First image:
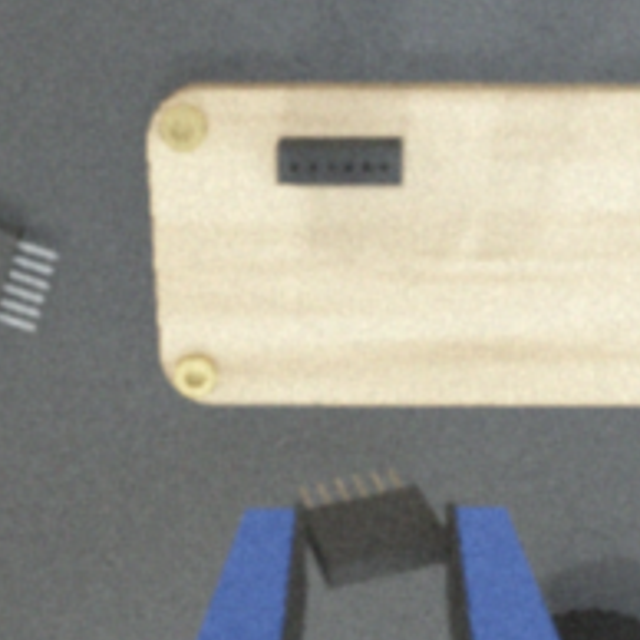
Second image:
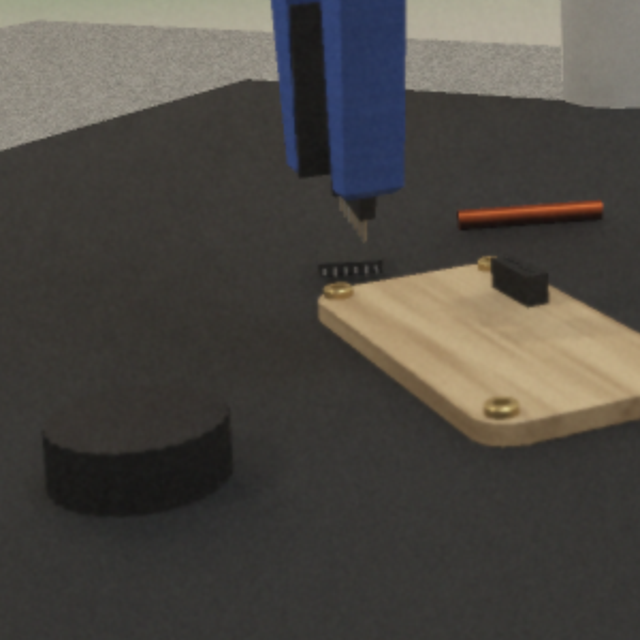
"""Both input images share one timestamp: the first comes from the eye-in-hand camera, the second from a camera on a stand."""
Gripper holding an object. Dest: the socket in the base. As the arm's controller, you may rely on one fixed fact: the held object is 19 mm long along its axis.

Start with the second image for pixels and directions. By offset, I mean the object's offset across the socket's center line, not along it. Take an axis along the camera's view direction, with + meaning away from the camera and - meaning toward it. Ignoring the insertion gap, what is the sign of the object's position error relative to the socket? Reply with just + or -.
-
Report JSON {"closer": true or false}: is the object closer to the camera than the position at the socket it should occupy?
{"closer": true}
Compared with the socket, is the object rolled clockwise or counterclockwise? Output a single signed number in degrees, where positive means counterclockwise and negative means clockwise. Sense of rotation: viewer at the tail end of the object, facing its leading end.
1
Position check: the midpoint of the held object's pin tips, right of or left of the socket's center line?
Left
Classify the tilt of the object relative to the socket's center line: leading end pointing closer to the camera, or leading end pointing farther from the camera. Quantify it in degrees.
Farther, 19 deg
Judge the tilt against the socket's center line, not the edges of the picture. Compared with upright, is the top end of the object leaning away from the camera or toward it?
toward
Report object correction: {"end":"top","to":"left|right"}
{"end":"top","to":"left"}
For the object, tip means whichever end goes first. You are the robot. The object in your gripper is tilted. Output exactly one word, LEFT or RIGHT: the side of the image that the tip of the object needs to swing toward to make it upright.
RIGHT
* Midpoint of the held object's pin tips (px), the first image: x=345, y=480
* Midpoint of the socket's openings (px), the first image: x=339, y=168
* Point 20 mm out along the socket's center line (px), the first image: x=335, y=214
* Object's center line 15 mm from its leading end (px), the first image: x=382, y=547
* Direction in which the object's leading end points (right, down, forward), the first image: [-0.32, -0.37, 0.87]
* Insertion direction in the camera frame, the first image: [0.00, -0.32, 0.95]
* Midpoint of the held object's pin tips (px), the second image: x=352, y=225
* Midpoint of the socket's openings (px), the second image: x=518, y=265
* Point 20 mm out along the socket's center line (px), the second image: x=515, y=179
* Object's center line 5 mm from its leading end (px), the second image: x=352, y=205
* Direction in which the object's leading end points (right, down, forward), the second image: [-0.05, 0.89, 0.44]
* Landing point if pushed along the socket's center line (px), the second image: x=356, y=296
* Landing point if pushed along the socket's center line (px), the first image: x=347, y=423
